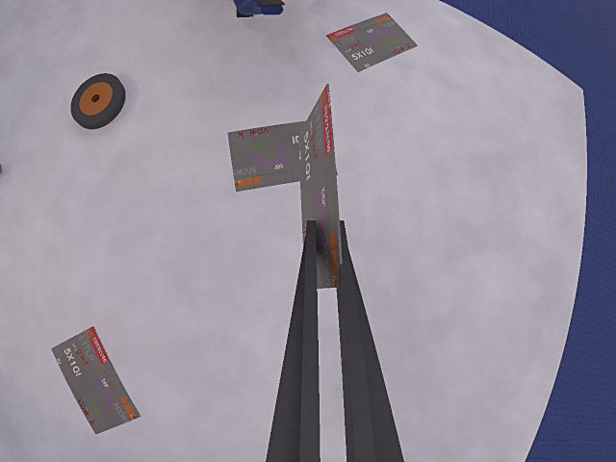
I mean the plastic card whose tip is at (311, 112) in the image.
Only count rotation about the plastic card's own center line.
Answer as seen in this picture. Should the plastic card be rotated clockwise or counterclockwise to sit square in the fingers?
Counterclockwise
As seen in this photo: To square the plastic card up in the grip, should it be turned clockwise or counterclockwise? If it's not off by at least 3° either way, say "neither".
Counterclockwise
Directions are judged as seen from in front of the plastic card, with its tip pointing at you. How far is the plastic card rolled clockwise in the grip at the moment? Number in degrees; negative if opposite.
-15
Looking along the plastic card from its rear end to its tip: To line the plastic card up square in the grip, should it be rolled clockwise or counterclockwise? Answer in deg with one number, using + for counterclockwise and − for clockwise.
15
